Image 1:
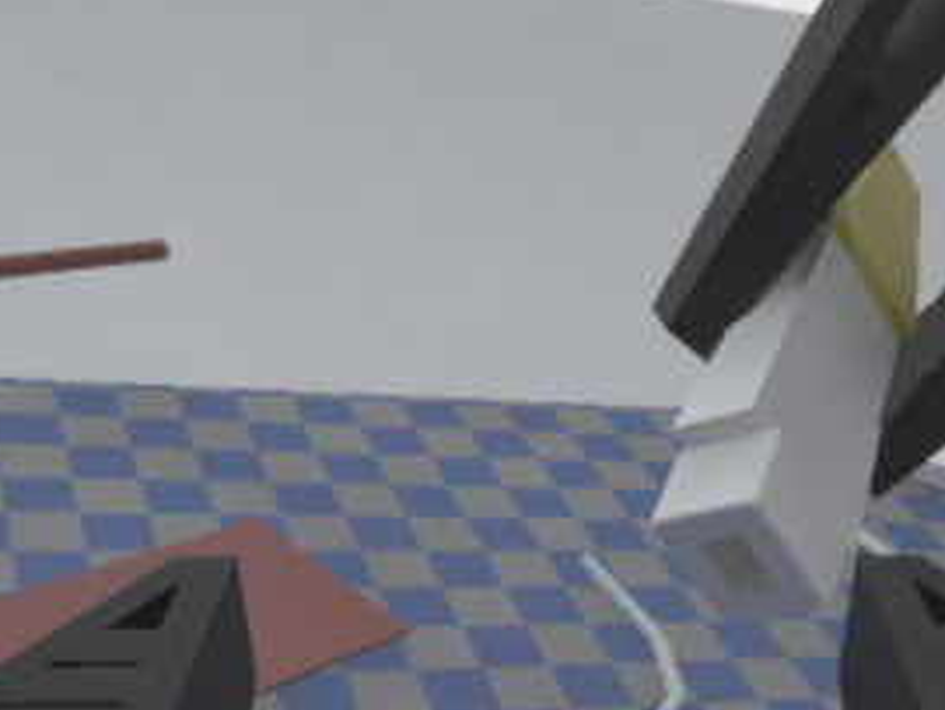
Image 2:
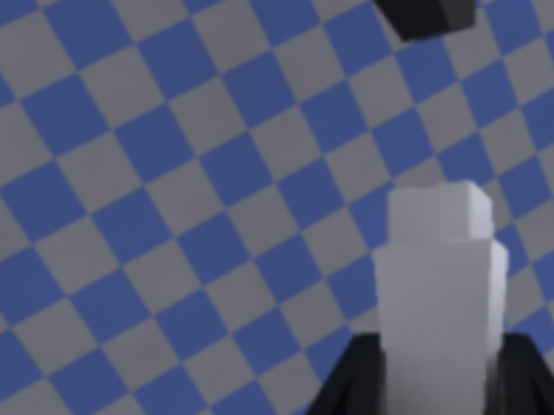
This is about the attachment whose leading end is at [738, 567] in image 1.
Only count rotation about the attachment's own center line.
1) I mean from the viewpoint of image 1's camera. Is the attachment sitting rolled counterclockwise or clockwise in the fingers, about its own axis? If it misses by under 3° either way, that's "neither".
clockwise
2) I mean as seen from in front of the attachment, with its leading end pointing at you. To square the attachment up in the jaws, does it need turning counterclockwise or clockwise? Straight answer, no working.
counterclockwise
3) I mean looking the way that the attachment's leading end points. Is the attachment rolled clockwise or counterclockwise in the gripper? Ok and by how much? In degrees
counterclockwise, 20°
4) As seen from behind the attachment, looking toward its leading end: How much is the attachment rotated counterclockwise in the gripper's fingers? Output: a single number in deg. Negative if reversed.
20
